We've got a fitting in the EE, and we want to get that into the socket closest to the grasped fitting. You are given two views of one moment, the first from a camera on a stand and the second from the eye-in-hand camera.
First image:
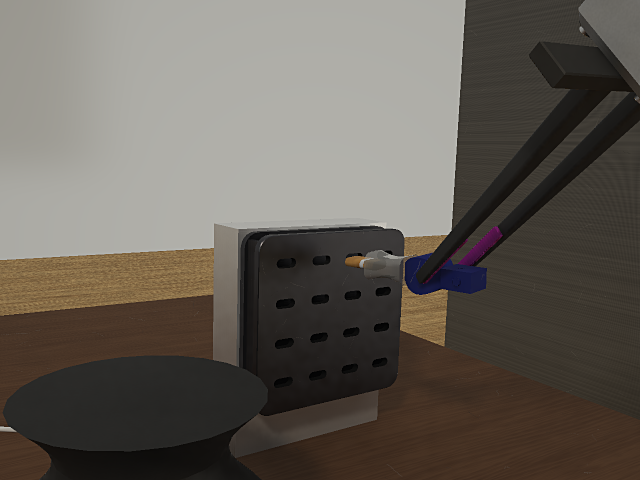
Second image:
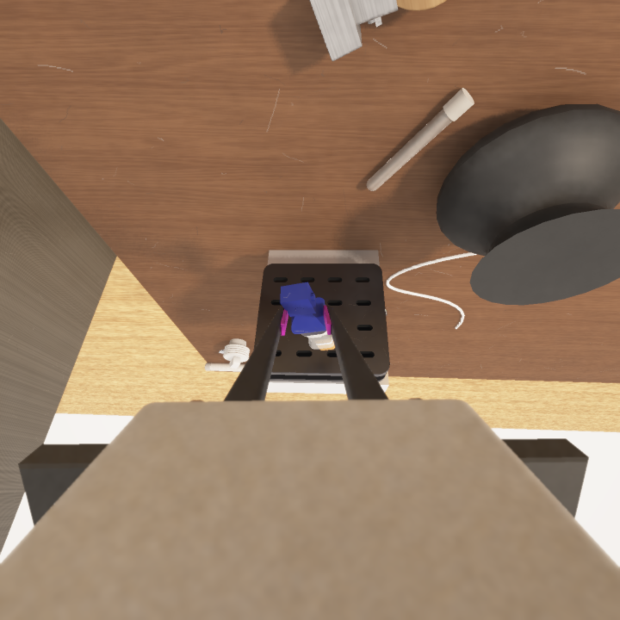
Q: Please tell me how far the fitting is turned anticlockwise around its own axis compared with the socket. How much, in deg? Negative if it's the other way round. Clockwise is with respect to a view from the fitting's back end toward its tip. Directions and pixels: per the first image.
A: 3
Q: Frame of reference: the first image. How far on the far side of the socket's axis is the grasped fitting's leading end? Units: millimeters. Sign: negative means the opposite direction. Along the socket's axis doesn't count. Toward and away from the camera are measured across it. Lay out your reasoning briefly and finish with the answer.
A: The first image: tip at (351, 260), socket at (321, 260)
The second image: tip at (327, 346), socket at (334, 354)
Let g be the gap along the axis, d the offset away from the first image's camera, and s the offset downward in the first image
s ≈ -3.7 mm
In the first image it looks 15.3 mm out along the axis: 0.6 g + 0.8 d + 0.01 s = 15.3
In the second image it looks -5.4 mm across the axis (right is positive): -0.98 d + 0.21 s = -5.4
Solving: g = 19.3 mm, d = 4.7 mm
Answer: 4.7
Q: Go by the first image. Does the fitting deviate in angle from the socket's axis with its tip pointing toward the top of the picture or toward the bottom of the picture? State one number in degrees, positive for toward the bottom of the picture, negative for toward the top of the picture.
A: 4
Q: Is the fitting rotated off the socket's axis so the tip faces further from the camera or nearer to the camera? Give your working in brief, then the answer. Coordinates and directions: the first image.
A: Tip at (351, 260)
50 mm back along its center line: (434, 273)
If it were straight, that would be at (418, 277)
The difference has a component of 16.0 px further from the camera
At about 1.52 px/mm, that's 16.0 / 1.52 = 10.5 mm
Its back end leans asin(10.5 / 50) = 12° that way, so its tip points nearer to the camera
Answer: Nearer
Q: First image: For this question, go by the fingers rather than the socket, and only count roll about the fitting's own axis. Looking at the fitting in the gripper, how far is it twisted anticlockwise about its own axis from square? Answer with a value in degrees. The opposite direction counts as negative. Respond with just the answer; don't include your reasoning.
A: 0
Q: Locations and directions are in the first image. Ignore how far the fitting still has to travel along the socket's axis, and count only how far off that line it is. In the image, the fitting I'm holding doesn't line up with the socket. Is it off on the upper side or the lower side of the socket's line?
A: upper
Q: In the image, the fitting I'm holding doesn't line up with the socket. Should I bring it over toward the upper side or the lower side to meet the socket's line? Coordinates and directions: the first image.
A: lower
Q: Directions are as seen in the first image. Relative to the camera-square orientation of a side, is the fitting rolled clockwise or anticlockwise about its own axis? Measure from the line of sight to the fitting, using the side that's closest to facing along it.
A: Anticlockwise
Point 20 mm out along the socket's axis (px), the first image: (344, 266)
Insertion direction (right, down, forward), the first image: [-0.57, -0.14, 0.81]
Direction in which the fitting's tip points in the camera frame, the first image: [-0.74, -0.11, 0.67]
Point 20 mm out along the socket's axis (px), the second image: (335, 343)
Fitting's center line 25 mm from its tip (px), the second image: (318, 332)
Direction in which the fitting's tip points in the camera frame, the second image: [0.27, 0.46, 0.85]
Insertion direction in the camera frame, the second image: [0.05, 0.48, 0.88]
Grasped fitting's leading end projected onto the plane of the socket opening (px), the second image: (327, 357)
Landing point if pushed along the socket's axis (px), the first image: (329, 255)
